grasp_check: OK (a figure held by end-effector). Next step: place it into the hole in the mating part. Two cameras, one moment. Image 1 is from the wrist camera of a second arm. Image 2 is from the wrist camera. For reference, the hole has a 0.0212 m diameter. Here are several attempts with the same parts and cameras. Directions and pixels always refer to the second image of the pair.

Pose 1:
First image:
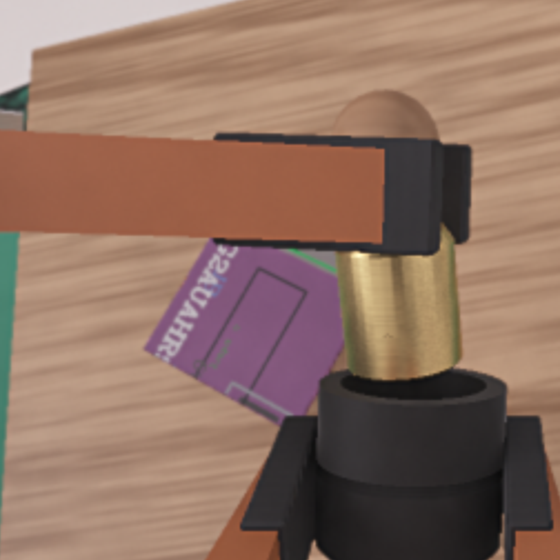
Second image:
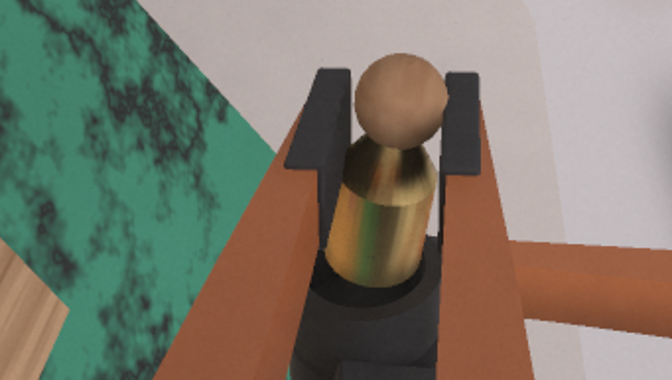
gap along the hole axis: 3.3 mm

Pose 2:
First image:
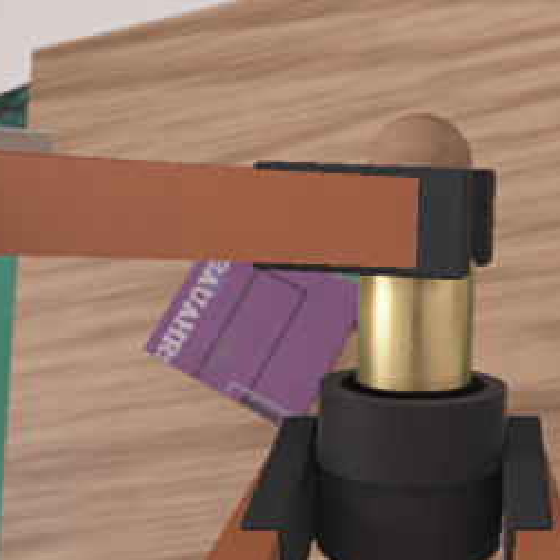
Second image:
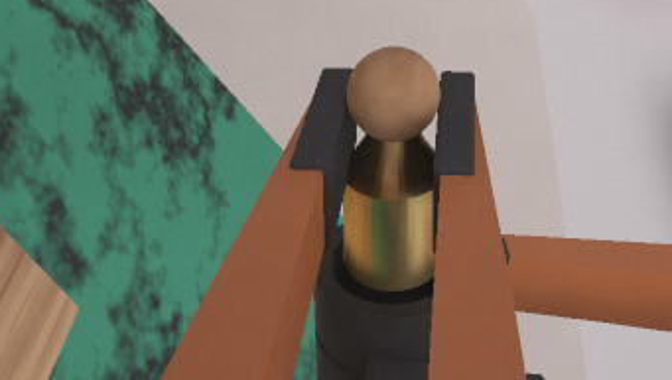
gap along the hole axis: 0.2 mm

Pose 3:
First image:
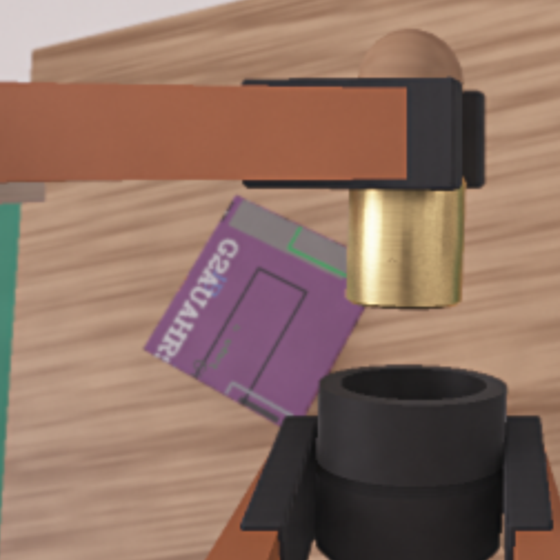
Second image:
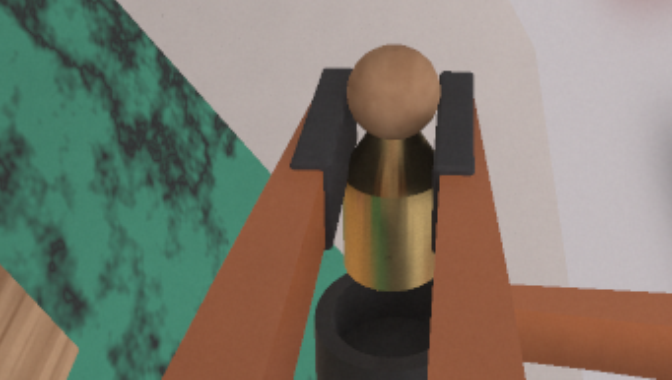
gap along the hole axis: 11.8 mm

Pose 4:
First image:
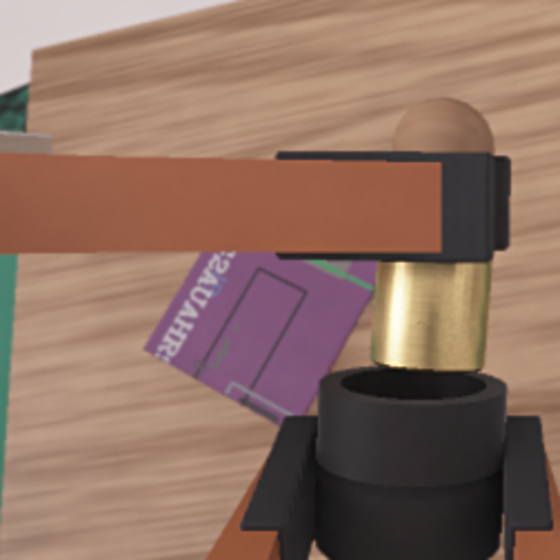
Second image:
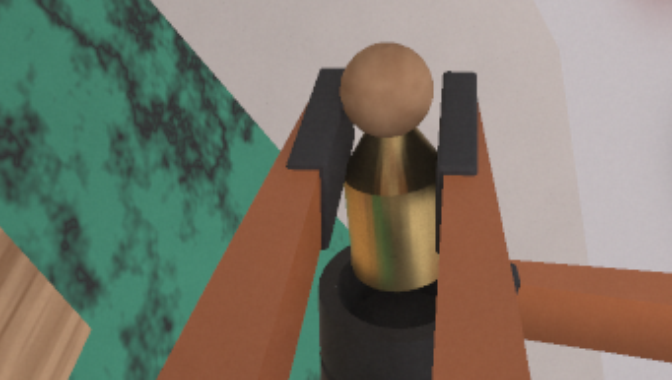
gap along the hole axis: 2.7 mm

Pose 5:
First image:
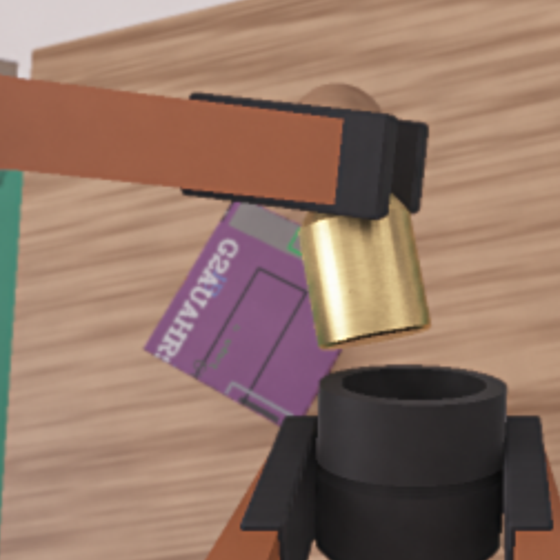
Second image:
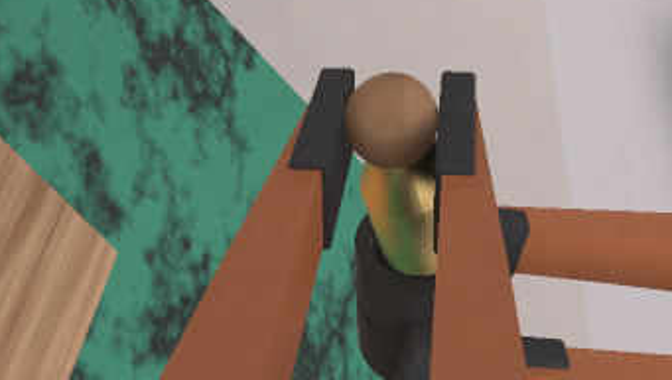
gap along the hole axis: 6.0 mm
